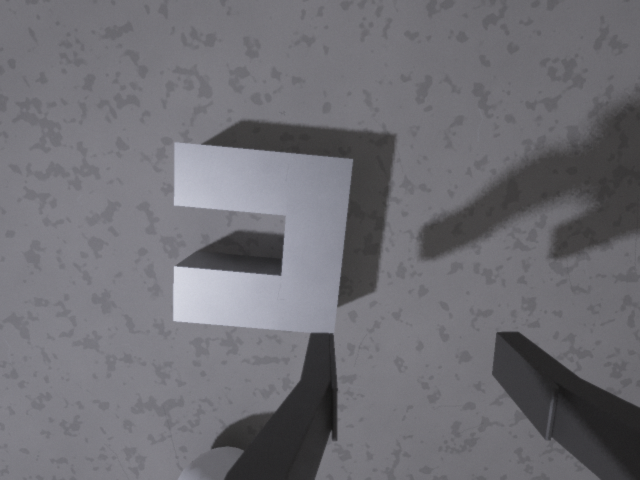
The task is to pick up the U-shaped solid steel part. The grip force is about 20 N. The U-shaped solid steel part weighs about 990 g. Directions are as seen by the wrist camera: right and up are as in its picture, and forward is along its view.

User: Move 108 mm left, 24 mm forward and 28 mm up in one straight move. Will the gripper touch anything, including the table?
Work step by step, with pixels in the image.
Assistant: Path of the gripper's tip: (413, 353) to (139, 269)
Height above the table: 64 mm to 35 mm
Nothing is in the way.
Answer: No

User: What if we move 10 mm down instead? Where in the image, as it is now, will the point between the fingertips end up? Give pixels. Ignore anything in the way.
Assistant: (413, 381)

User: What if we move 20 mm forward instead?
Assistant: (400, 337)

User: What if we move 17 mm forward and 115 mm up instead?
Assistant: (402, 50)
